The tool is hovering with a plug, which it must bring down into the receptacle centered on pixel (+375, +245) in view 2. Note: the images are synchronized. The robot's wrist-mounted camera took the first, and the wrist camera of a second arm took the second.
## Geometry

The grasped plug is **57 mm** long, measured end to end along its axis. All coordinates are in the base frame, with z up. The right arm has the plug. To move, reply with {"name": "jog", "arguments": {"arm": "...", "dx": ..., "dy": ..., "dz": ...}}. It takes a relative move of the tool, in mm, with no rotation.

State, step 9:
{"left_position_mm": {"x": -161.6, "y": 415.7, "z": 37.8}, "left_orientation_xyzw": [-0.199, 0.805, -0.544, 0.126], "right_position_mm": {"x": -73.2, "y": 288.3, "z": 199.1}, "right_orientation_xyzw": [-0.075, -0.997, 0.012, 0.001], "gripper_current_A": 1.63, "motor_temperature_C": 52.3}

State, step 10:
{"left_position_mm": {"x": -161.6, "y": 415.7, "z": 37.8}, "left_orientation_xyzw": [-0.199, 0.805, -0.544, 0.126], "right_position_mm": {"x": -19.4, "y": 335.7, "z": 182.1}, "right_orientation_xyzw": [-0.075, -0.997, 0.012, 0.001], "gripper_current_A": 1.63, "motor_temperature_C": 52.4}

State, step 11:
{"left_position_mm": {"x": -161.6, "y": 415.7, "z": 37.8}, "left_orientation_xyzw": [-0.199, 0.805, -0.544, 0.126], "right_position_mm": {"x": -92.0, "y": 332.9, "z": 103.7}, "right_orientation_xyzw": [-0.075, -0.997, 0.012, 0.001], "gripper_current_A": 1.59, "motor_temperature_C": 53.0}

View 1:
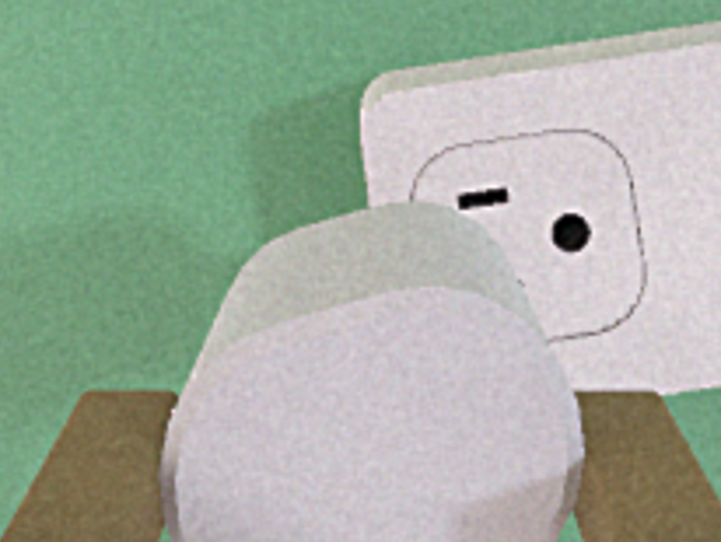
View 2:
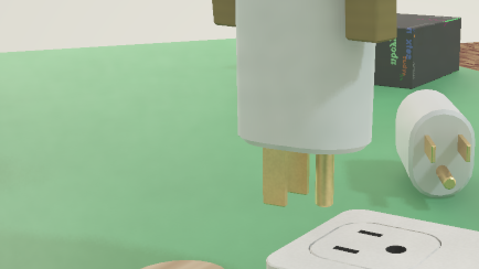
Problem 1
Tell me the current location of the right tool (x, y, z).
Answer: {"x": -92.0, "y": 332.9, "z": 103.7}

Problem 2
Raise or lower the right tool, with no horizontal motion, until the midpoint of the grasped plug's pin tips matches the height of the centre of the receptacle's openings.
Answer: {"name": "jog", "arguments": {"arm": "right", "dx": 0.0, "dy": 0.0, "dz": -8.2}}

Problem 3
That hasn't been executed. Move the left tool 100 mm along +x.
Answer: {"name": "jog", "arguments": {"arm": "left", "dx": 100.0, "dy": 0.0, "dz": 0.0}}
